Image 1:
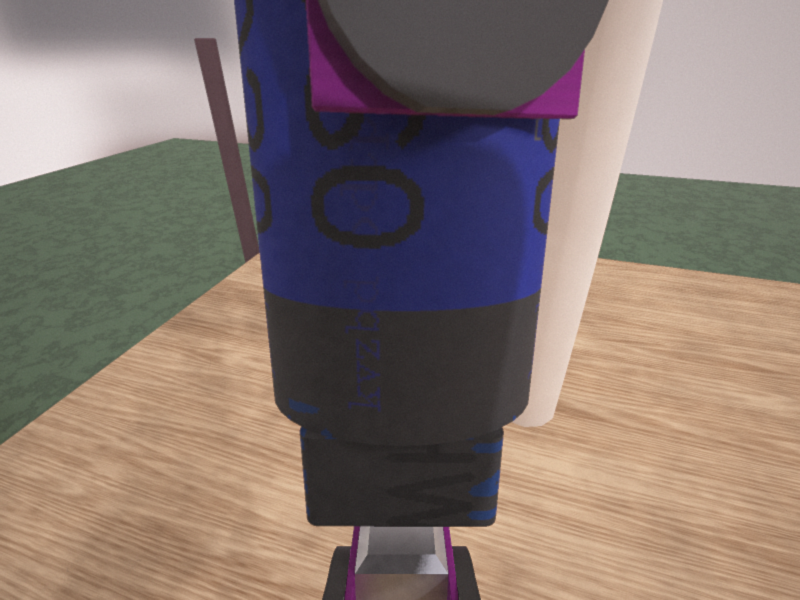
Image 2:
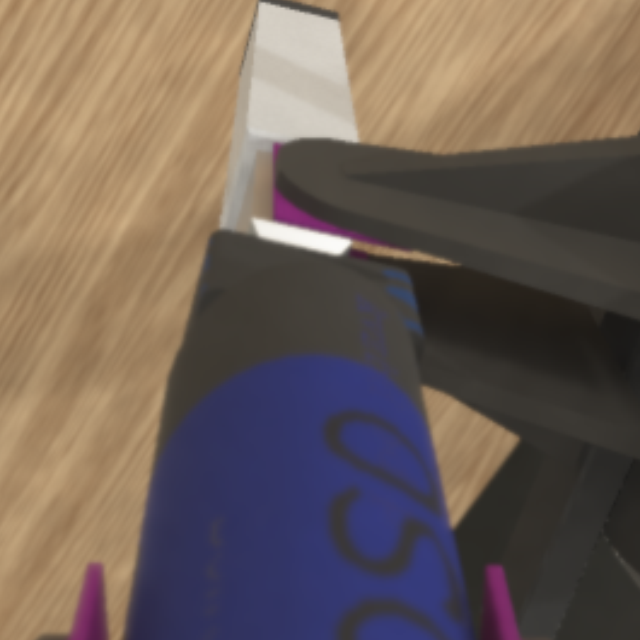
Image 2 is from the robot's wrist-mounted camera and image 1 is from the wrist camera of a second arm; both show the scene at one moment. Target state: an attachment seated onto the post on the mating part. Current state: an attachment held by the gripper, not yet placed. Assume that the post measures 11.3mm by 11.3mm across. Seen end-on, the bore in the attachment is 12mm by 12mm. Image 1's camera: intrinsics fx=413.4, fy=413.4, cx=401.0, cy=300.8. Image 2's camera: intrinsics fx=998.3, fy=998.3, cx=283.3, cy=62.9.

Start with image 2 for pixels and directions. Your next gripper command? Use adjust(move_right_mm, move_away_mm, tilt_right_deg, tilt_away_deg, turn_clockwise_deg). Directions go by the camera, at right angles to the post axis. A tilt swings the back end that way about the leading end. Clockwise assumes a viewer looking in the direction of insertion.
adjust(0.2, 0.0, 0, 0, 0)
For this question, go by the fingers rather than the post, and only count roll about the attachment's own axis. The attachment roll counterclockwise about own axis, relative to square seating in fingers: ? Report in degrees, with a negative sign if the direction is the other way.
-14
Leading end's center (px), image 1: (401, 463)
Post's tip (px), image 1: (401, 526)
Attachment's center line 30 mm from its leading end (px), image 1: (402, 223)
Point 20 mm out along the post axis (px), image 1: (401, 393)
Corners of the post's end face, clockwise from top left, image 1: (372, 502), (431, 502), (435, 554), (367, 554)
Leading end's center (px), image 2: (287, 333)
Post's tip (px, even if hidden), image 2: (289, 280)
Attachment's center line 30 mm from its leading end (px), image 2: (290, 578)
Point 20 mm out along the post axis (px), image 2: (289, 399)
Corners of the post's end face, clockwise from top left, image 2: (261, 239), (336, 256), (316, 321), (242, 305)
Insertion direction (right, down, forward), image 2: [0.00, -0.33, 0.95]
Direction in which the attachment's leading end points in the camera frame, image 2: [0.00, -0.32, 0.95]
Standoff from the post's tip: 9.9 mm
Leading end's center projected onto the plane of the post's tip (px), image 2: (287, 280)
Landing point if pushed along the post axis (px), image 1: (401, 525)
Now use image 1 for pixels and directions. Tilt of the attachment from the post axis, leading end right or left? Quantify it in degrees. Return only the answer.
0 deg
